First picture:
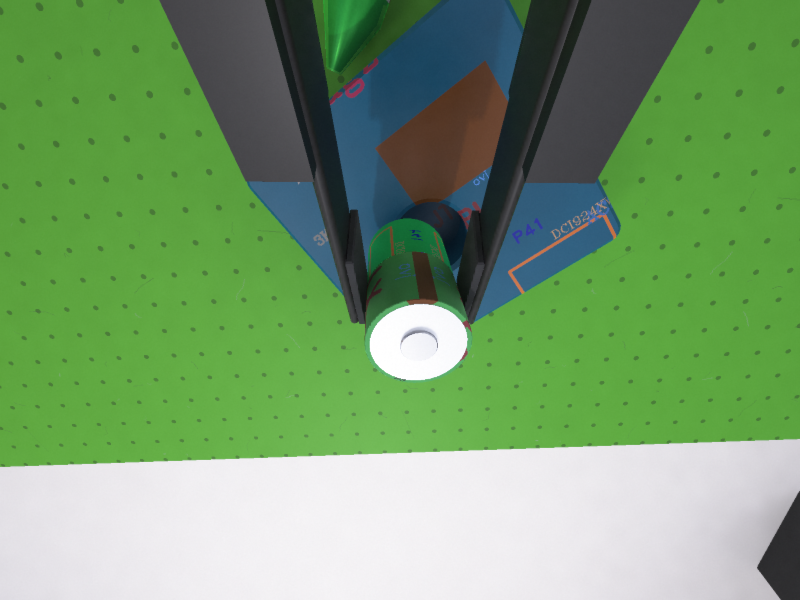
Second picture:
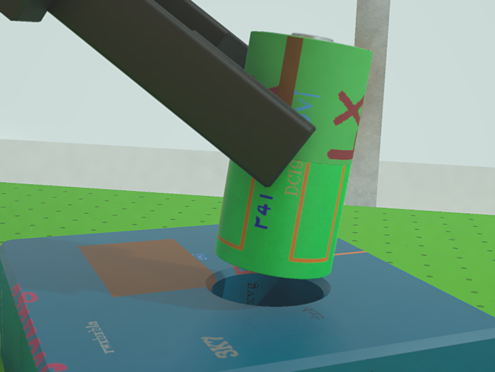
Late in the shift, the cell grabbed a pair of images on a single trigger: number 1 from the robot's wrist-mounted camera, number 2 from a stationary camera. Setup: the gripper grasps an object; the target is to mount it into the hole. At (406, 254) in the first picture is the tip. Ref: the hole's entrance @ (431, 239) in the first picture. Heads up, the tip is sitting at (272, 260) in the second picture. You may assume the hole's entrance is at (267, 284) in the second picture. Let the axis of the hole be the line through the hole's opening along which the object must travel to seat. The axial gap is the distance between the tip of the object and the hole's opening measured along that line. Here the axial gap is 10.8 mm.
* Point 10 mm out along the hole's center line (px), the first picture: (432, 246)
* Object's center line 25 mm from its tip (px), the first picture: (410, 283)
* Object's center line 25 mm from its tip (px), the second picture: (288, 173)
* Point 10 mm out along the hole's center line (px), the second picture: (269, 251)
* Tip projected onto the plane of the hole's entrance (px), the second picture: (270, 297)
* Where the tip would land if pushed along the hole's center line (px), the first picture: (406, 246)
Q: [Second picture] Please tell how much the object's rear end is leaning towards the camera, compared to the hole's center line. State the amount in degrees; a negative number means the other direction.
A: -2.5
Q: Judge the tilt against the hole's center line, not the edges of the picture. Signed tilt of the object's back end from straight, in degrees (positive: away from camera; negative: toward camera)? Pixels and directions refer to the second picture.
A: +2.5°
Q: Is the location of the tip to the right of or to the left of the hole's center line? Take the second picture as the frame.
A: Right
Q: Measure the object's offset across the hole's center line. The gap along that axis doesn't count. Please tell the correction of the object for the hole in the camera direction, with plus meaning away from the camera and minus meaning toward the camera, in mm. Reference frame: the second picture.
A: +11.5 mm
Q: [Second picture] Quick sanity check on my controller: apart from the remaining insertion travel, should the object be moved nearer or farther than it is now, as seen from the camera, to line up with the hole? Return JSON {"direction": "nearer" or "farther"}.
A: {"direction": "farther"}
